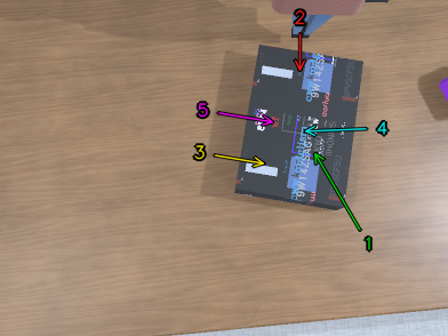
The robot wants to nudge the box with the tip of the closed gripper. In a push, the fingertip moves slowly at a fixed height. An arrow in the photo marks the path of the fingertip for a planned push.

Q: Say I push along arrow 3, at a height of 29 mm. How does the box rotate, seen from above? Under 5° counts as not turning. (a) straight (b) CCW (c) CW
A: b
